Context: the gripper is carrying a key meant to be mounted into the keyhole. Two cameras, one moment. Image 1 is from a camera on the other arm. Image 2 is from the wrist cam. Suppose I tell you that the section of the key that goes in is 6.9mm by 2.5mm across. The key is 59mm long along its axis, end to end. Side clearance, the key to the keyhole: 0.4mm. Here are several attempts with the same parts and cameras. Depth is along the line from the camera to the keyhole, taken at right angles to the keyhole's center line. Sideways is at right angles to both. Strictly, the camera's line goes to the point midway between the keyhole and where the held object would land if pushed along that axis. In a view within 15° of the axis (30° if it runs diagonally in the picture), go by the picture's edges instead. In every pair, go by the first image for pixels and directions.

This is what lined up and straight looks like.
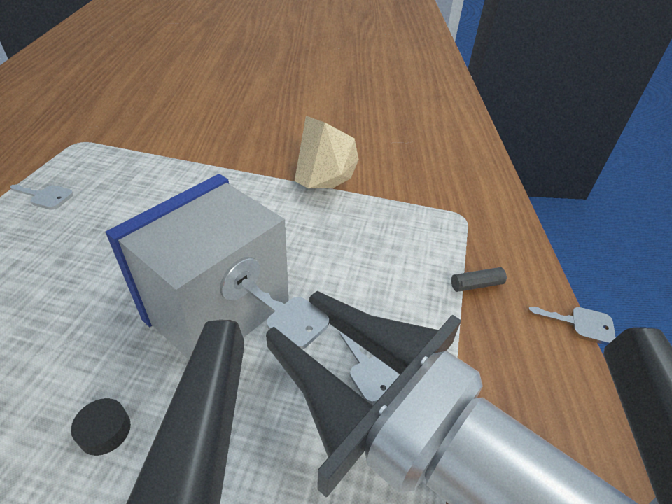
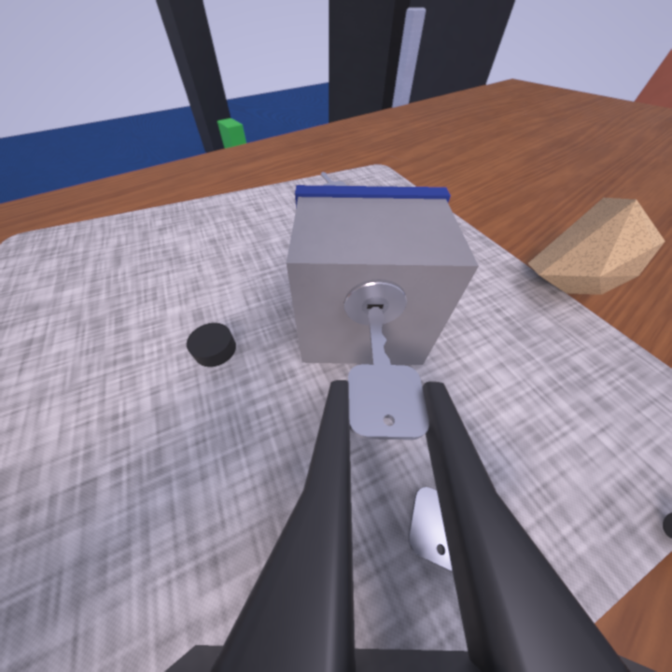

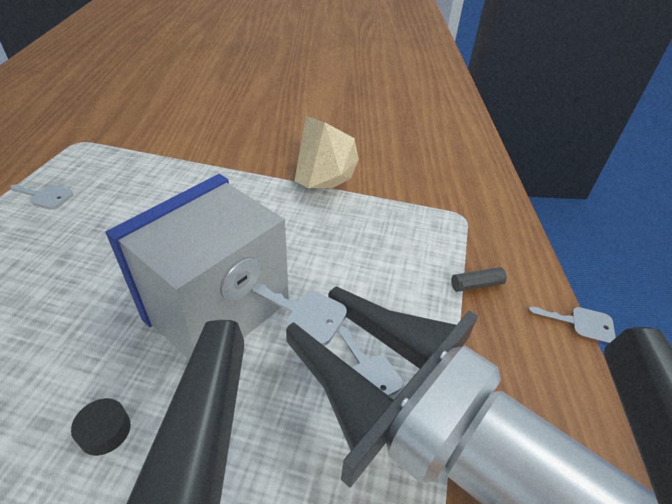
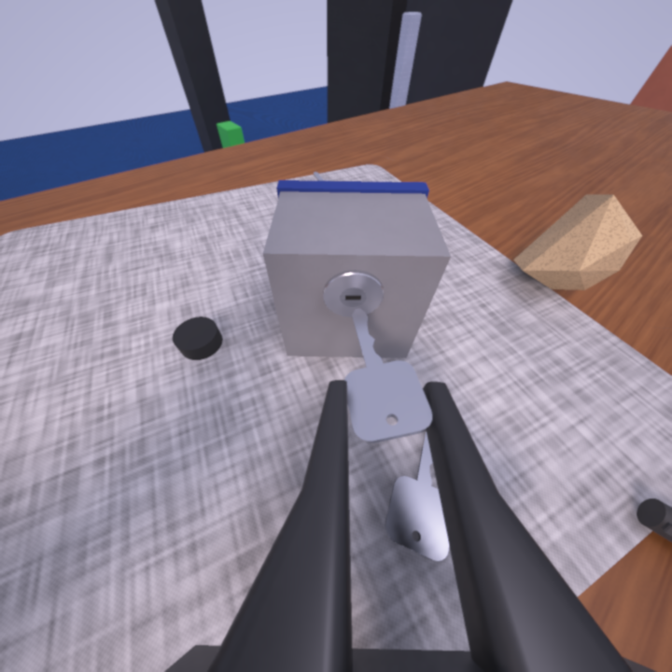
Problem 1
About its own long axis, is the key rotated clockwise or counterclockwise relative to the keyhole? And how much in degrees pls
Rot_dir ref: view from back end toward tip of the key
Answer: counterclockwise, 10 degrees
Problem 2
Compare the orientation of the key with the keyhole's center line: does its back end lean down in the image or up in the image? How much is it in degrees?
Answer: up, 9 degrees
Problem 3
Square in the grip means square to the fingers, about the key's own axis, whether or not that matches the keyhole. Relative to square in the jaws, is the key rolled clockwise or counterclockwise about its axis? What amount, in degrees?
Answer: counterclockwise, 10 degrees
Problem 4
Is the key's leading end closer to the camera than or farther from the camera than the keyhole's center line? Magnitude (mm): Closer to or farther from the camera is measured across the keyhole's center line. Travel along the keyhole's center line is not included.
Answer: farther, 2.3 mm
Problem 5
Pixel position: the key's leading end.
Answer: (252, 285)

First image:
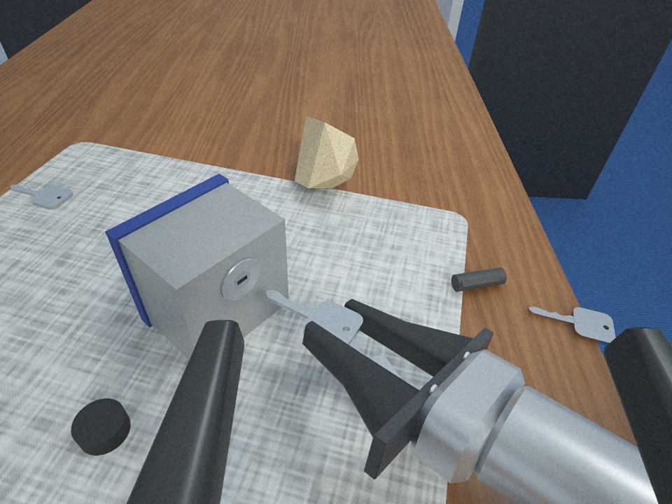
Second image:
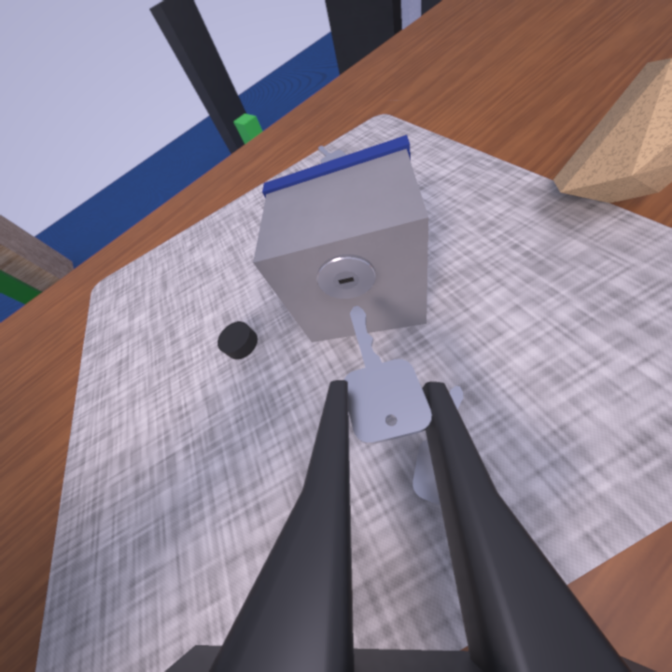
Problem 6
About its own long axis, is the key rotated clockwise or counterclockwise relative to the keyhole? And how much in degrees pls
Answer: clockwise, 3 degrees
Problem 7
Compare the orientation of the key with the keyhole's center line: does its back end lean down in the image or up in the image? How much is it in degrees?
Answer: up, 9 degrees
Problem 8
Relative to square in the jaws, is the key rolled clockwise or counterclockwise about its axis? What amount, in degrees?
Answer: counterclockwise, 15 degrees
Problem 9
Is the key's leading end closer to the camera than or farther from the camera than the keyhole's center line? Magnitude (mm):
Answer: farther, 2.5 mm
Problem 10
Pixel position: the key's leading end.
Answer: (266, 292)

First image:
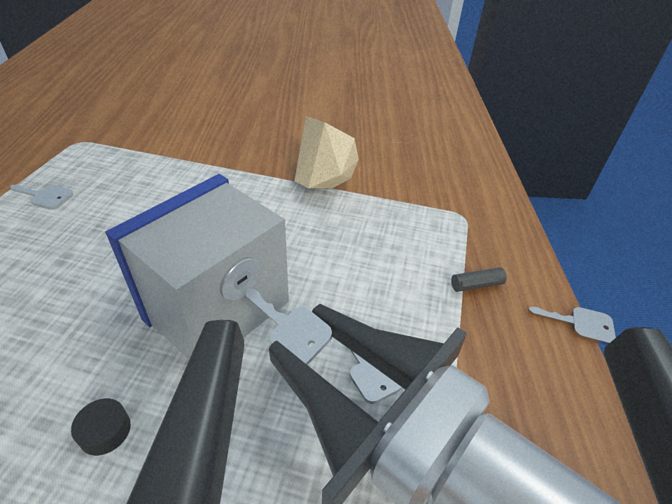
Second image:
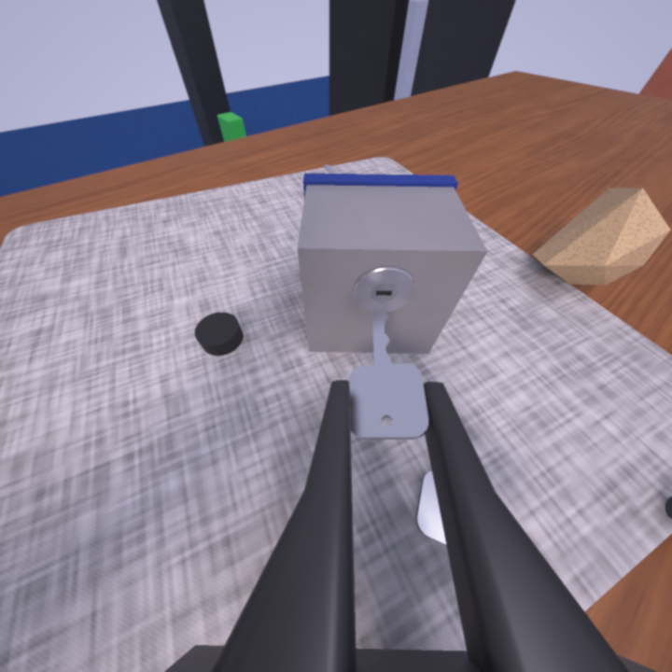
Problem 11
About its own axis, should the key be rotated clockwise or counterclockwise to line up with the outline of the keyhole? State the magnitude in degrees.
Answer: clockwise, 14 degrees
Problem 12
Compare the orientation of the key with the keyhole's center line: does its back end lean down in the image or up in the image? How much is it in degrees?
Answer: down, 3 degrees
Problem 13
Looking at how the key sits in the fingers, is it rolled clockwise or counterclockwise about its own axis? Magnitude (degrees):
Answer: counterclockwise, 14 degrees
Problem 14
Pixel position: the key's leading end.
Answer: (247, 290)

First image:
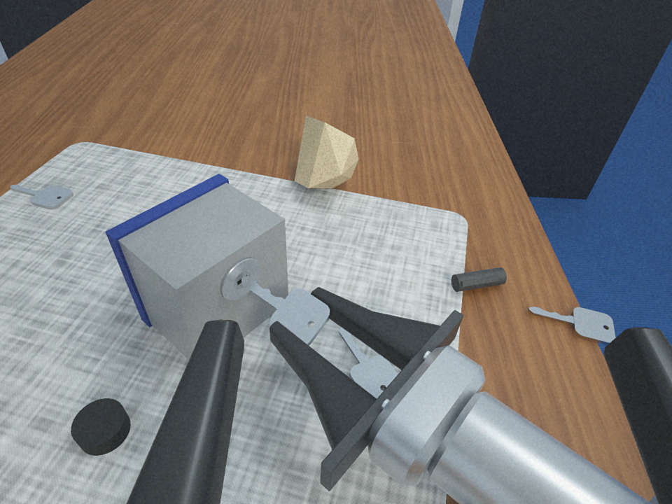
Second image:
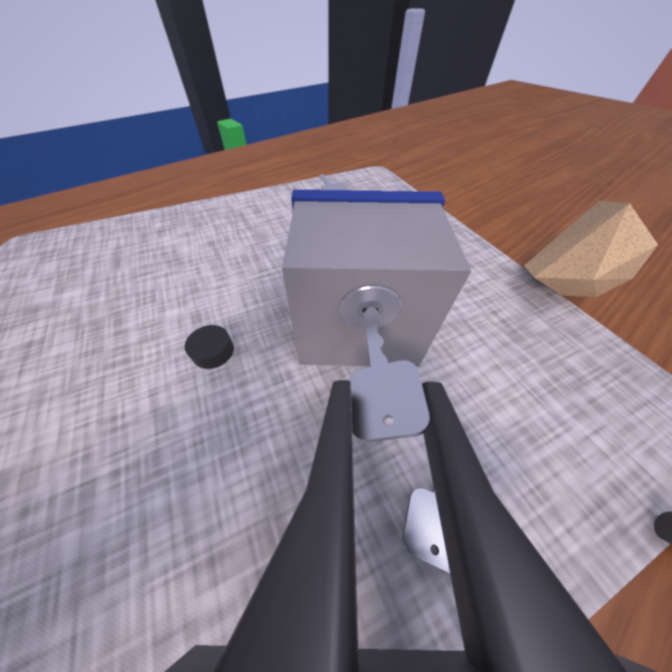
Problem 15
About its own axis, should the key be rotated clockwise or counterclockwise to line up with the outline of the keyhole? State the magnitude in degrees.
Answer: clockwise, 22 degrees
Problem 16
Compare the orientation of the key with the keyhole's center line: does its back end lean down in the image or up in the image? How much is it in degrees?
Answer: up, 2 degrees
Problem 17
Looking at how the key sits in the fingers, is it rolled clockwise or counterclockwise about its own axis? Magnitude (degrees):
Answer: counterclockwise, 22 degrees
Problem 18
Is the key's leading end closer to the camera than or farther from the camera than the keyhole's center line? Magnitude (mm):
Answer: closer, 2.0 mm
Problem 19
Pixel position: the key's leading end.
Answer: (243, 278)
